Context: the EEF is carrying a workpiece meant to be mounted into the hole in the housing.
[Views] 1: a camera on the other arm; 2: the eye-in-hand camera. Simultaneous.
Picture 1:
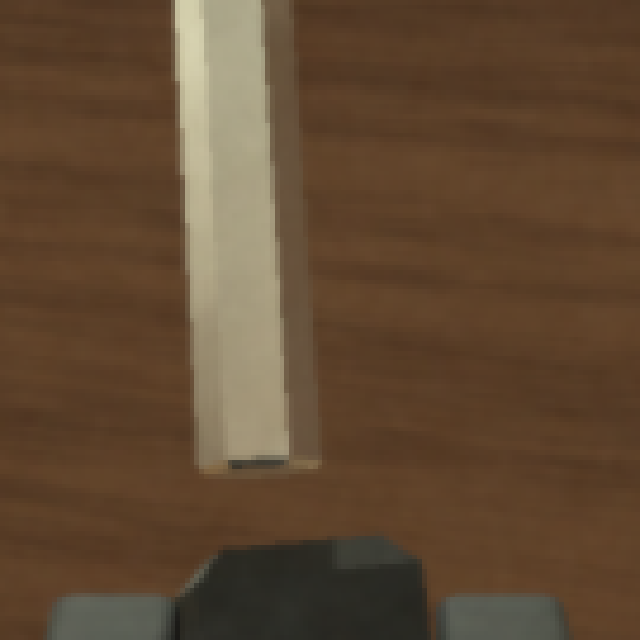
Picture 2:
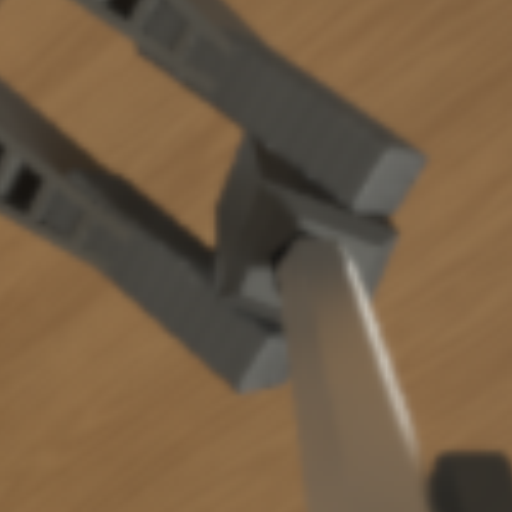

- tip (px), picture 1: (260, 472)
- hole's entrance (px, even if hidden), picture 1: (287, 550)
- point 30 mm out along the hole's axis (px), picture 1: (248, 150)
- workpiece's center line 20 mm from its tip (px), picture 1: (245, 205)
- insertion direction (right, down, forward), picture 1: [0.10, 0.96, -0.28]
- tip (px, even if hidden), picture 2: (316, 269)
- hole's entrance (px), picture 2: (307, 268)
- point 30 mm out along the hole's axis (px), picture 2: (332, 346)
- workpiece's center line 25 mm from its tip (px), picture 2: (334, 344)
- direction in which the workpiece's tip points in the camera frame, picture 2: [0.02, -0.35, 0.94]
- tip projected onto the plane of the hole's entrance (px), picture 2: (312, 257)
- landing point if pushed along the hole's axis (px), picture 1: (268, 552)

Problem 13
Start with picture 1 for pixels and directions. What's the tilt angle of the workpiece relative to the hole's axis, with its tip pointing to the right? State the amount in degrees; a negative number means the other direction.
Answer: -2

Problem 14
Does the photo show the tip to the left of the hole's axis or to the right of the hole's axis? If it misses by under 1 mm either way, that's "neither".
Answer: left

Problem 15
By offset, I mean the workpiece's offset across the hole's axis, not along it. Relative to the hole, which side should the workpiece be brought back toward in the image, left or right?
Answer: Right

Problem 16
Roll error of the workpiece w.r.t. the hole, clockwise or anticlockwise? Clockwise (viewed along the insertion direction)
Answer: anticlockwise

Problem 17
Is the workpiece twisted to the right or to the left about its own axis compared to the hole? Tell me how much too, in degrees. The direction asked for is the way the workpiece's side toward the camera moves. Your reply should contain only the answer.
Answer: 21 degrees right

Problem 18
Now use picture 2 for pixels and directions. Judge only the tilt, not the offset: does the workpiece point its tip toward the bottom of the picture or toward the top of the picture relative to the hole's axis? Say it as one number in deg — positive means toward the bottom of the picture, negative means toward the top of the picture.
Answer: -2

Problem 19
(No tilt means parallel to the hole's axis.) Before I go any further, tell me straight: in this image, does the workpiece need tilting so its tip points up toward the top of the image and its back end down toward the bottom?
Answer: No
